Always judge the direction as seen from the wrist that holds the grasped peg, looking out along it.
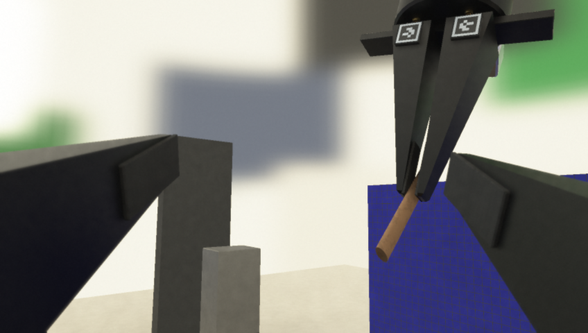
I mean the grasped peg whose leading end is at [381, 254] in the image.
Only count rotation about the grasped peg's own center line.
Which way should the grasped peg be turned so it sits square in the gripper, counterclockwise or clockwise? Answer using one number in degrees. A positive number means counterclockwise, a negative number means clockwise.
+15
